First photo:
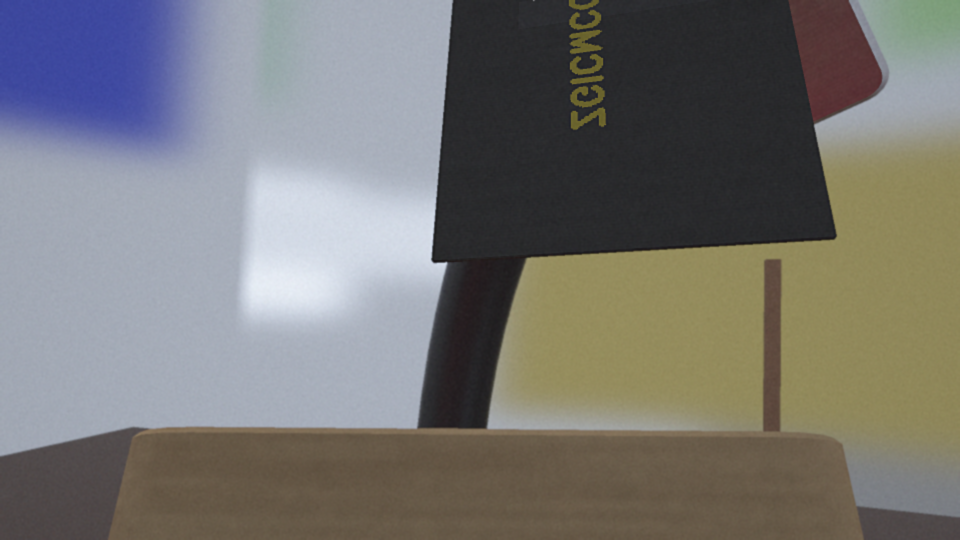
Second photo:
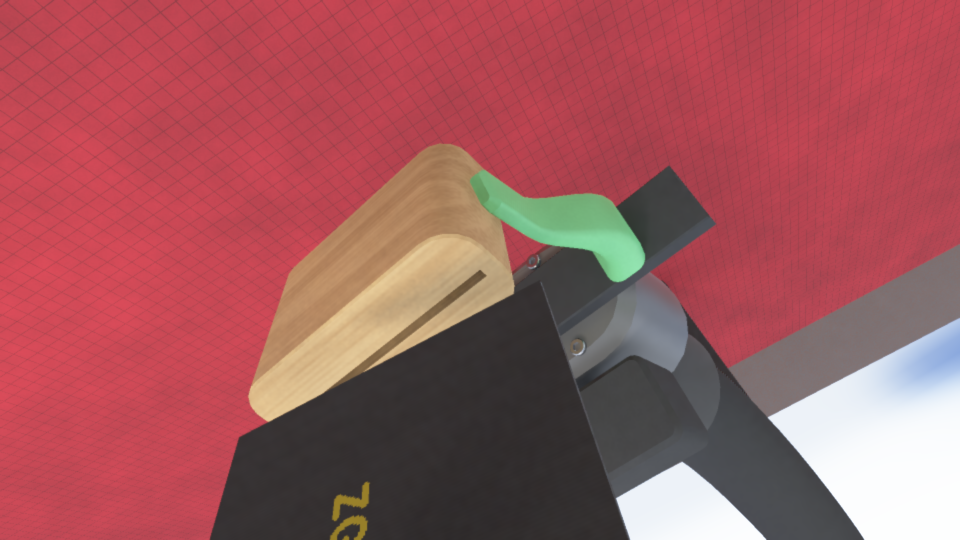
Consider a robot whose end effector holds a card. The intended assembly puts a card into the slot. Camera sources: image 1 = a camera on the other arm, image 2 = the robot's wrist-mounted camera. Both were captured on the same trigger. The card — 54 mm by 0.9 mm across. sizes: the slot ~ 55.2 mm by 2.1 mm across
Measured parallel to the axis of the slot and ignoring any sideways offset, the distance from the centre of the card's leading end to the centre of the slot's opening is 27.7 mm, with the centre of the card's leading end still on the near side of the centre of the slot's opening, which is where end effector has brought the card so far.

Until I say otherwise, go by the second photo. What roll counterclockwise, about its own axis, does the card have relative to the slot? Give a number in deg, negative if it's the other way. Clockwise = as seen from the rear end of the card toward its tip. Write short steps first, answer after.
Across its tip, its midline runs from (248, 434) to (532, 285)
Matched to the slot, that would run from (273, 451) to (510, 260)
So it's rolled about 12° clockwise
Answer: -12
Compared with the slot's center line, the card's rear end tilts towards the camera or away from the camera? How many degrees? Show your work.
If it were straight, the card would be seen about 43° from end-on
It's seen about 42° from end-on
Its rear end leans 43 - 42 = 1° towards the camera, so its tip points away from the camera
Answer: towards, 1 degree
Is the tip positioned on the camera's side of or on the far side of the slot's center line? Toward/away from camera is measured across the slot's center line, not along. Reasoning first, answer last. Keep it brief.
The second photo: tip at (382, 364), slot at (384, 349)
The first photo: tip at (618, 251), slot at (497, 445)
Let g be the gap along the axis, d the offset away from the second photo's camera, and s the offset to the right in the second photo
s ≈ -0.3 mm
In the second photo it looks 2.2 mm out along the axis: 0.66 g + 0.75 d = 2.2
In the first photo it looks 25.7 mm out along the axis: 0.99 g + 0.08 d + 0.1 s = 25.7
Solving: g = 27.7 mm, d = -21.5 mm
Answer: camera's side
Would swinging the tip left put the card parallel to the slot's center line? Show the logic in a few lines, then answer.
Tip at (382, 364)
20 mm back along its center line: (378, 474)
If it were straight, that would be at (372, 476)
The difference has a component of 5.6 px right
At about 8.24 px/mm, that's 5.6 / 8.24 = 0.7 mm
Its rear end leans asin(0.7 / 20) = 2° that way, so its tip points left
Answer: no
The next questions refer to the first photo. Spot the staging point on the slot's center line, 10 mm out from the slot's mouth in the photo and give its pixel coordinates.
(497, 346)
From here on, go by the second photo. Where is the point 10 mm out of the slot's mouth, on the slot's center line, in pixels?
(382, 384)
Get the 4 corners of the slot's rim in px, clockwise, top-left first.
(296, 413), (478, 270), (485, 276), (304, 417)
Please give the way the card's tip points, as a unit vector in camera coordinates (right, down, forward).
[-0.11, -0.55, 0.83]
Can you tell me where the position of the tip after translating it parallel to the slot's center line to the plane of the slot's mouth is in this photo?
(391, 263)
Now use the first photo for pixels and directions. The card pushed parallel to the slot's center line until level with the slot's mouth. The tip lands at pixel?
(637, 462)
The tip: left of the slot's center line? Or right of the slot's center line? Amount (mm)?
right, 14.8 mm
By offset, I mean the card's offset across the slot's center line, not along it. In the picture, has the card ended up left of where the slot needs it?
No
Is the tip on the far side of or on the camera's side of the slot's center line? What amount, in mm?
far side, 15.8 mm
